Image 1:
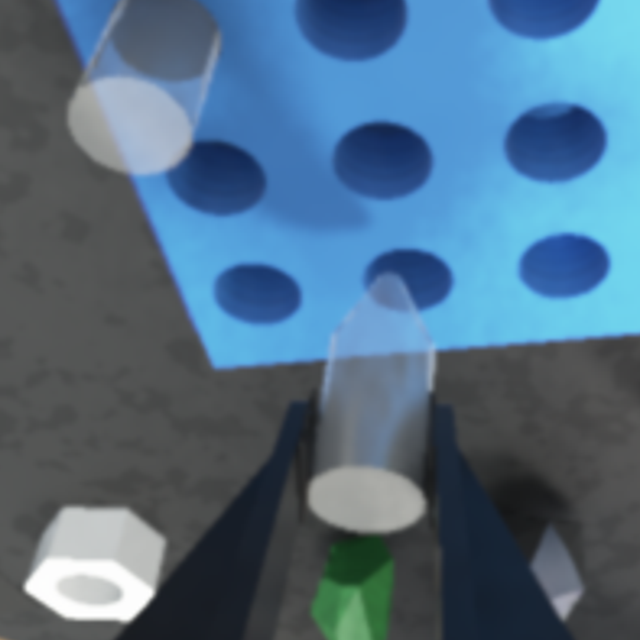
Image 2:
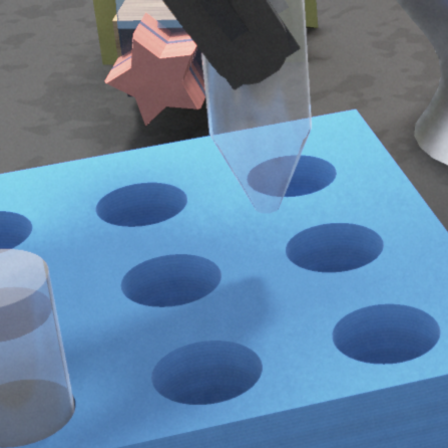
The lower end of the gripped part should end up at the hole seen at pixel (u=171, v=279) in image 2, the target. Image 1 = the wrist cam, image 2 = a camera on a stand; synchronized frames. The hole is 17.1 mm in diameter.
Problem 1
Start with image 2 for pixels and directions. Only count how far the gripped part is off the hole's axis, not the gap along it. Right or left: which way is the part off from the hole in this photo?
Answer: It's off to the right.
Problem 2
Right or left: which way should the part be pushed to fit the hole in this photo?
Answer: It should be pushed to the left.
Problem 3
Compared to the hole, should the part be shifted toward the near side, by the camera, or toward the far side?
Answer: Toward the near side, 1.5 mm.
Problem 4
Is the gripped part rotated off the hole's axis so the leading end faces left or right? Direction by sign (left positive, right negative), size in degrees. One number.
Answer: 0.6
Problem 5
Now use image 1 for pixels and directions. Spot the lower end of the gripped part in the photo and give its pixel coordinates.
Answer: (389, 281)
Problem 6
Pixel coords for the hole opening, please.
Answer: (382, 162)
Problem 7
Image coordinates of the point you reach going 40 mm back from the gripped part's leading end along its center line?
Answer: (367, 486)
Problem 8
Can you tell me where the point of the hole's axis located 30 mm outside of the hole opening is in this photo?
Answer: (374, 291)
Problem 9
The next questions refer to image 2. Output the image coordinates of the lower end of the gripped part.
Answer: (267, 207)
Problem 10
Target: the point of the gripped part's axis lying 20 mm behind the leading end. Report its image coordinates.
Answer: (258, 99)
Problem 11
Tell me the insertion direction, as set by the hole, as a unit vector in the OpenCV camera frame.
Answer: [0.06, 0.85, 0.53]
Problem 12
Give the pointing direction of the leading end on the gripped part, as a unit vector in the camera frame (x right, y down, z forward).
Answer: [0.05, 0.83, 0.56]
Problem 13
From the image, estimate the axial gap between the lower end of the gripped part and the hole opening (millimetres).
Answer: 10.9 mm
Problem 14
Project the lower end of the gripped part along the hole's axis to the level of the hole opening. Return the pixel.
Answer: (272, 263)
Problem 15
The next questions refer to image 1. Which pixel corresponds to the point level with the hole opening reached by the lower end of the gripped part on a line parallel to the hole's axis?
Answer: (391, 237)
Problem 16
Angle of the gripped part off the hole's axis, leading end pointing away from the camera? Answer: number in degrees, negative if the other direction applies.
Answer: -0.7
